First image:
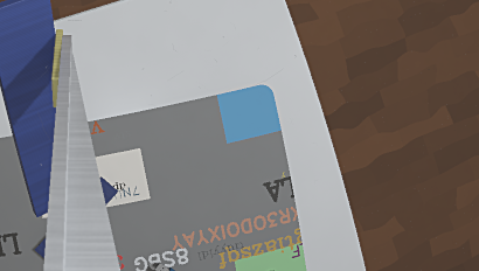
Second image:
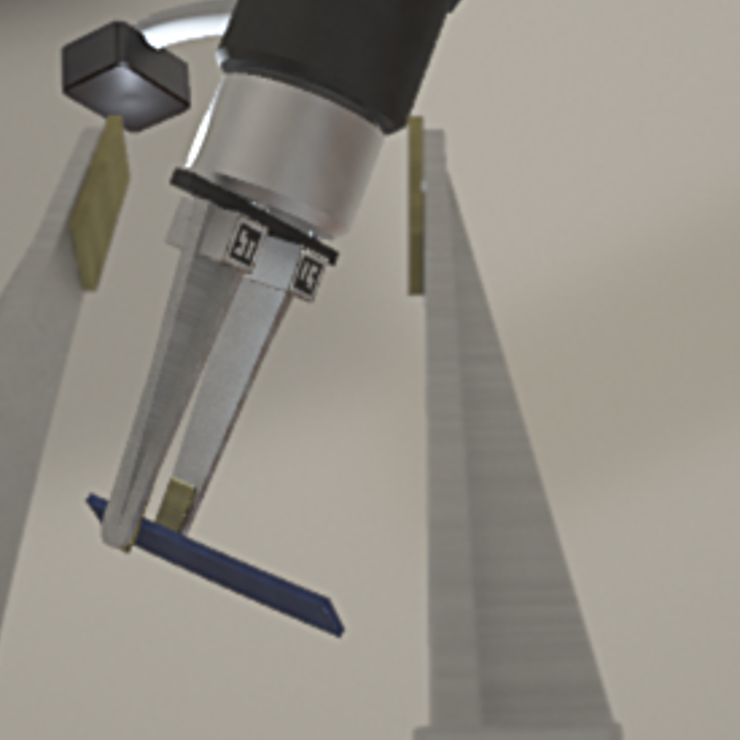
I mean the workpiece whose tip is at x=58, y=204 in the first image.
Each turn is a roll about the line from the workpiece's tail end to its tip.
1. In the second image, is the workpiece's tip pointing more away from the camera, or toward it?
Toward

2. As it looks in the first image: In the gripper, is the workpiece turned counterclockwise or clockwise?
Counterclockwise
